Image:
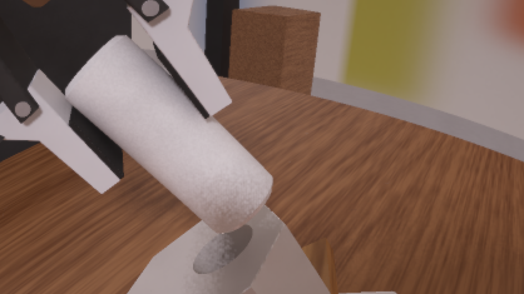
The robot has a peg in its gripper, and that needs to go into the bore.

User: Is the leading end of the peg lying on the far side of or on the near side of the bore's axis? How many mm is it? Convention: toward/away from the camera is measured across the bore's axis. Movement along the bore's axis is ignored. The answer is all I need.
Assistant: Near side, 13.6 mm
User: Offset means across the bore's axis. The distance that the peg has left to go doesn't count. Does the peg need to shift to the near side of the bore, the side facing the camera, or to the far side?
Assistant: far
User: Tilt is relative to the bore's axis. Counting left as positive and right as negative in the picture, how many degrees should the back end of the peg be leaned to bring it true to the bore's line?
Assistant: -9°
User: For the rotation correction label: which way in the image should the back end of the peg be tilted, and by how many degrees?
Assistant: Right, 9°
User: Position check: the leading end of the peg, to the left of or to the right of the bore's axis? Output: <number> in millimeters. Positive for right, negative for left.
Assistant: 15.8
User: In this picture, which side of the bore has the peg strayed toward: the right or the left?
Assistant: It has strayed toward the right.
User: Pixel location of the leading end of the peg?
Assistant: (246, 206)
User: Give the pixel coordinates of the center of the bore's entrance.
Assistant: (222, 248)
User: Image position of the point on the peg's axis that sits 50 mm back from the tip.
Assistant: (137, 104)
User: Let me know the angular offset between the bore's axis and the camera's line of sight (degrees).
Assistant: 66 deg
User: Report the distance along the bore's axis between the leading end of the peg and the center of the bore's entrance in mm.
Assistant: 13.4 mm
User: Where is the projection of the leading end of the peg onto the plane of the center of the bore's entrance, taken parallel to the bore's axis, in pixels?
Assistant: (266, 235)
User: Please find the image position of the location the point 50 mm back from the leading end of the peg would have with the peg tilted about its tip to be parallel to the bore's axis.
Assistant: (157, 86)
